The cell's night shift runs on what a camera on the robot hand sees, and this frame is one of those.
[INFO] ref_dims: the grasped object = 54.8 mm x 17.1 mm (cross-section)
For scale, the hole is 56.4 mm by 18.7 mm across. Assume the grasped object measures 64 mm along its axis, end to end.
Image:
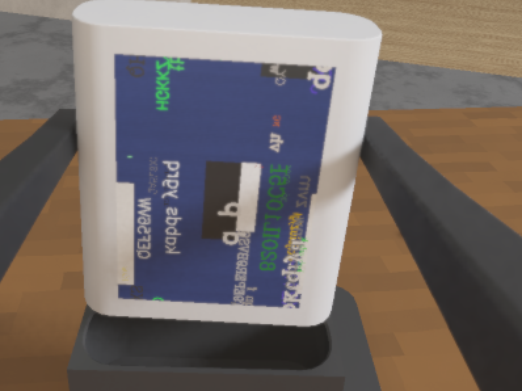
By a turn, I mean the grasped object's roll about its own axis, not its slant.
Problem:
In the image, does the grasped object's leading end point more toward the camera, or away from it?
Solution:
Away
